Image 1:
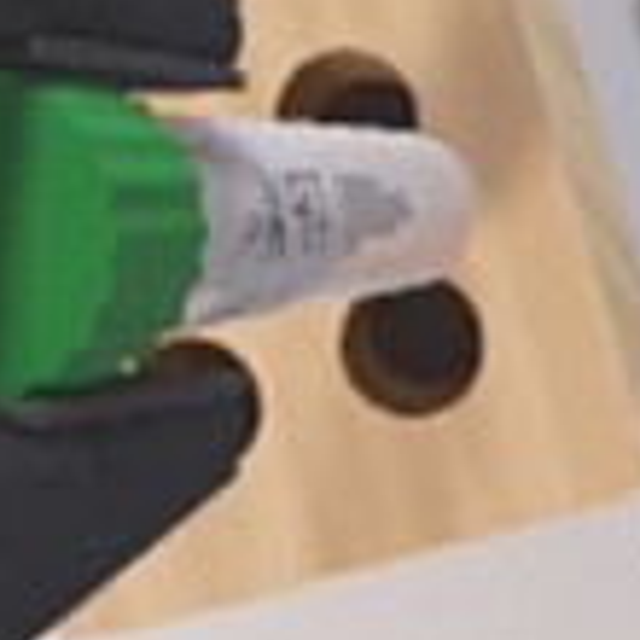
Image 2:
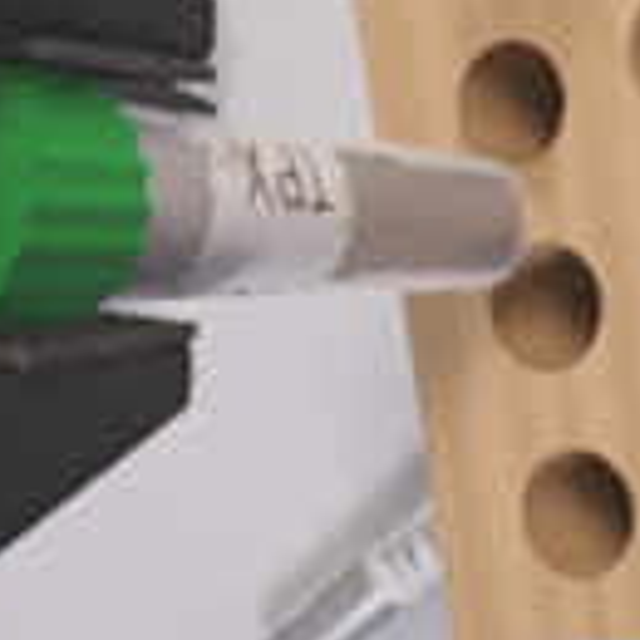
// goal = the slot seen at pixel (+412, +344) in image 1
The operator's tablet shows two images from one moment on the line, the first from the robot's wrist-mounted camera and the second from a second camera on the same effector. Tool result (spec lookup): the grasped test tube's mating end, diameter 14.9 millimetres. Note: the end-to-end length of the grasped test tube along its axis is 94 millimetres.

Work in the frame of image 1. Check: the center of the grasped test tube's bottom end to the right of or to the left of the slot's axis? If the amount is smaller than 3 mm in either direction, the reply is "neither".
neither
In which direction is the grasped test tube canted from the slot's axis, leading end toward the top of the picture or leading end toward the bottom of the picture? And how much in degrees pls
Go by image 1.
up, 1°
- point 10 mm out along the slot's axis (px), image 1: (406,351)
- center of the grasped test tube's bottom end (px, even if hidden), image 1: (406,209)
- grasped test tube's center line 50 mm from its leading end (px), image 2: (260,210)
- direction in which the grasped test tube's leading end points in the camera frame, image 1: [0.40, -0.03, 0.92]
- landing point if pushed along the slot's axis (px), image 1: (409,209)
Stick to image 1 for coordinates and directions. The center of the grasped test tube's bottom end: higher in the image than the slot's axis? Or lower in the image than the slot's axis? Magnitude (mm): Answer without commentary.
higher, 14 mm
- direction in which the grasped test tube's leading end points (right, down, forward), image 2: [0.58, 0.03, 0.81]
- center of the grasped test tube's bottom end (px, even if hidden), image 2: (476,222)
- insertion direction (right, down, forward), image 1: [0.21, 0.00, 0.98]
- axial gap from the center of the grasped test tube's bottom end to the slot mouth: 6 mm
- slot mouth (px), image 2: (510,104)
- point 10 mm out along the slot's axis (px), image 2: (462,98)
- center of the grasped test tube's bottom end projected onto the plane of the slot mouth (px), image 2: (504,223)
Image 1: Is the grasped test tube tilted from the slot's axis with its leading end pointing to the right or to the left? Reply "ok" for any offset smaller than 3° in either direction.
right
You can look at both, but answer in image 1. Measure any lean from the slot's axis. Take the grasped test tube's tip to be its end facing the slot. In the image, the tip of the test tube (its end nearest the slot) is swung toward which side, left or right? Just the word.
right
